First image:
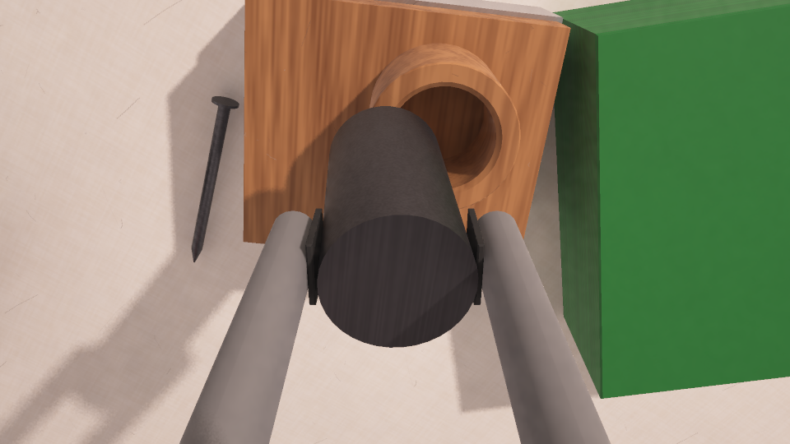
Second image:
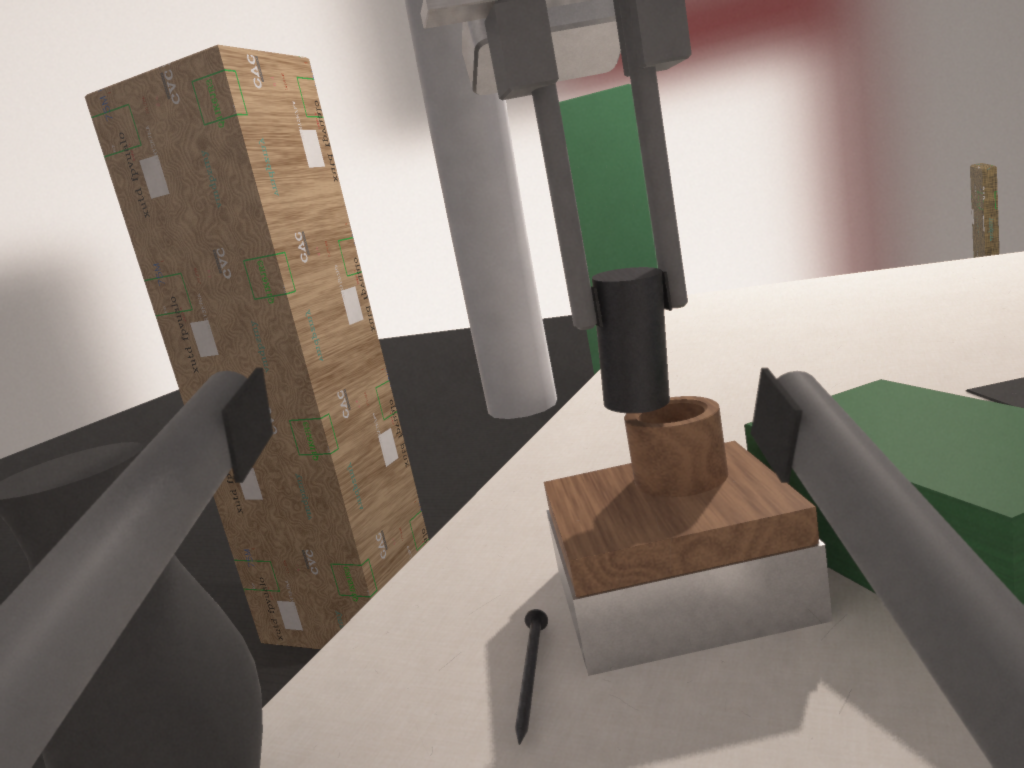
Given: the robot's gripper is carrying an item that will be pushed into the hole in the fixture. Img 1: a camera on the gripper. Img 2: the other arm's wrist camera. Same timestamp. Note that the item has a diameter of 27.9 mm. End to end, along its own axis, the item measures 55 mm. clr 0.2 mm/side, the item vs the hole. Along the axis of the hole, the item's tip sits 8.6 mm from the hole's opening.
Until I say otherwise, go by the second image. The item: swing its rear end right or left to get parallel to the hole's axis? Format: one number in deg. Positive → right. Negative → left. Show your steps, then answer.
Tip at x=636, y=401
50 mm back along its center line: x=627, y=285
If it were straight, that would be at x=617, y=285
The difference has a component of 9.8 px right
At about 2.5 px/mm, that's 9.8 / 2.5 = 3.9 mm
Its rear end leans asin(3.9 / 50) = 4° that way, so its tip points left
Answer: -4
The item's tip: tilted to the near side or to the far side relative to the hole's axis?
far side
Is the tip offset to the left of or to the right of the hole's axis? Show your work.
Tip at x=636, y=401, hole at x=670, y=410
Gap along the axis ≈ 8.6 mm
Pushed straight in, it lands at x=639, y=420
Its miss has a component of 32.3 px left
Scale that way ≈ 2.37 px/mm
Offset = 32.3 / 2.37 = 13.6 mm
Answer: left
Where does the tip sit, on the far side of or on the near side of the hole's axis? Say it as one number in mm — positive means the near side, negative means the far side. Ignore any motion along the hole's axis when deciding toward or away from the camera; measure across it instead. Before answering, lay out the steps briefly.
The second image: tip at x=636, y=401, hole at x=670, y=410
The first image: tip at x=384, y=159, hole at x=443, y=141
Let g be the gap along the axis, d the offset away from the second image's camera, and s the offset to the right in the second image
s ≈ -13.7 mm
In the second image it looks 5.9 mm out along the axis: 0.95 g + 0.31 d + 0.01 s = 5.9
In the first image it looks 0.9 mm out along the axis: 0.31 g - 0.79 d + 0.53 s = 0.9
Solving: g = 8.6 mm, d = -6.9 mm
Answer: 6.9
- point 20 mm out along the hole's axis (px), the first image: x=449, y=167
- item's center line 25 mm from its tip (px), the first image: x=389, y=205
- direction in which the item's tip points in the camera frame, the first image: [-0.06, -0.49, 0.87]
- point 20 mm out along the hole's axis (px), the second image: x=664, y=366
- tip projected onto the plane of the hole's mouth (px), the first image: x=385, y=148
